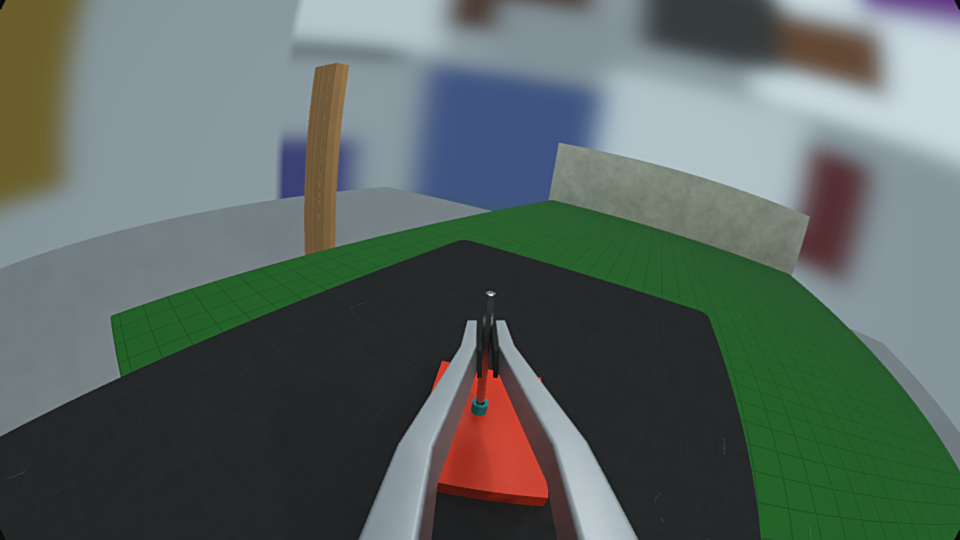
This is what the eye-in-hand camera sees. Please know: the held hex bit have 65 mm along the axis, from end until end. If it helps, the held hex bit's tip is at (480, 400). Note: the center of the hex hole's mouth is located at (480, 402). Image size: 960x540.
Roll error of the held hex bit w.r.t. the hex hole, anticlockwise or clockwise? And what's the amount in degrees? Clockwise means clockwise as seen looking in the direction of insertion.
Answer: Can't tell exactly from this view: probably between 28° clockwise and 13° anticlockwise. I'd look again from closer, or from another side.
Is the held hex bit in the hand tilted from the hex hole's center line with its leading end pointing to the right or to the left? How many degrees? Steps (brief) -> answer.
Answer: Leading end at (480, 400)
50 mm back along its center line: (488, 321)
If it were straight, that would be at (495, 322)
The difference has a component of 7.8 px to the left
At about 2.16 px/mm, that's 7.8 / 2.16 = 3.6 mm
Its back end leans asin(3.6 / 50) = 4° that way, so its leading end points to the right
So: Right, 4°
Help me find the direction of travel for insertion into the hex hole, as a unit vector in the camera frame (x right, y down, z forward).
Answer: [-0.14, 0.92, 0.35]
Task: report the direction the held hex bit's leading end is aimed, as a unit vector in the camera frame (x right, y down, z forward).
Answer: [-0.07, 0.93, 0.35]
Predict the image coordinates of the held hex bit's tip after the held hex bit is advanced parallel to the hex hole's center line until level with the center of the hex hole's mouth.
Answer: (479, 402)
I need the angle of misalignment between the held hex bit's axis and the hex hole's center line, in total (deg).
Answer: 4°
